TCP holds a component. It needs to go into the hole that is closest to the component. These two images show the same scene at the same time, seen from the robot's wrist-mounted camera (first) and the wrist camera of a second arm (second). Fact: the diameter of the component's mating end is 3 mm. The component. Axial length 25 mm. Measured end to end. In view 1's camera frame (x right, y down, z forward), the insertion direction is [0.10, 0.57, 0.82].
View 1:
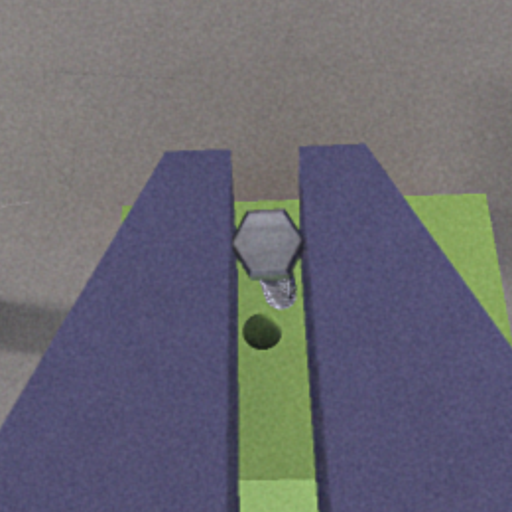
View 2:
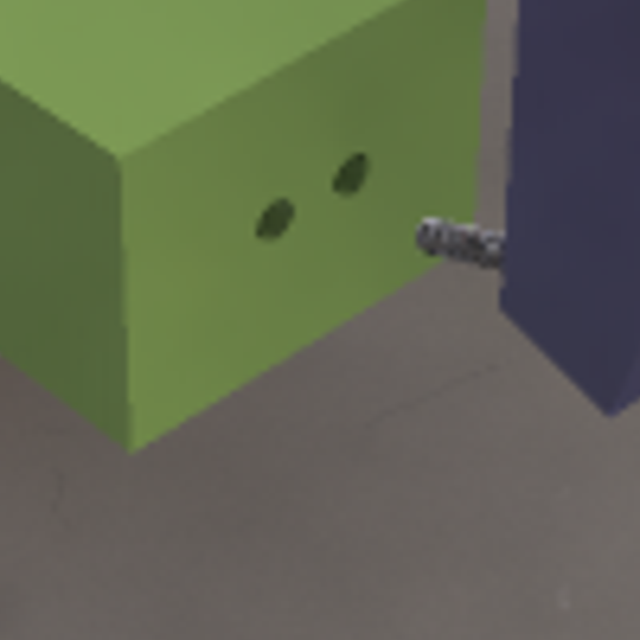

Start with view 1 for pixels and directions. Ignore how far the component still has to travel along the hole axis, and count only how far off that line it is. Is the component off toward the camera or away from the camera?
toward the camera

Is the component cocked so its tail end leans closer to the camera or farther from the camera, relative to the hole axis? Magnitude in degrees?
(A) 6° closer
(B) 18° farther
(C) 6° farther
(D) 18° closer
D

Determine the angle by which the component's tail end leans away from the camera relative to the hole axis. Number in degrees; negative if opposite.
-18

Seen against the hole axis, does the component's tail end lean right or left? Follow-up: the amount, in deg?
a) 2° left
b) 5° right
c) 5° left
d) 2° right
a

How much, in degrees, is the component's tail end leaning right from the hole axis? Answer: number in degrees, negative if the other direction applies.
-2

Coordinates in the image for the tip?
(281, 294)

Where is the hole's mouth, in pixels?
(262, 331)

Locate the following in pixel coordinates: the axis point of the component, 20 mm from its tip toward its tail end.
(270, 254)

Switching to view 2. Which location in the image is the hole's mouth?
(351, 176)

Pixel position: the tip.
(427, 234)

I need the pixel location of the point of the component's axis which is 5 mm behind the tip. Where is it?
(473, 246)

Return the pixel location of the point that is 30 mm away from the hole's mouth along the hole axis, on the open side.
(628, 352)

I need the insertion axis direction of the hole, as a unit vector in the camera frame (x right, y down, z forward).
[-0.62, -0.47, 0.62]

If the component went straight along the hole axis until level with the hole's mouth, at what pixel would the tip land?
(333, 175)

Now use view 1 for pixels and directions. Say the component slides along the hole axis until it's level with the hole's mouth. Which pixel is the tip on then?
(282, 341)

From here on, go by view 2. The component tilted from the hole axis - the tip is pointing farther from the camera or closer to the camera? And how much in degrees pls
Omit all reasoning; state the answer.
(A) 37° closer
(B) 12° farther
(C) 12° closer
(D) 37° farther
B

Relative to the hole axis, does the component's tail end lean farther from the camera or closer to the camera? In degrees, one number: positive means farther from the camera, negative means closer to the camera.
-12
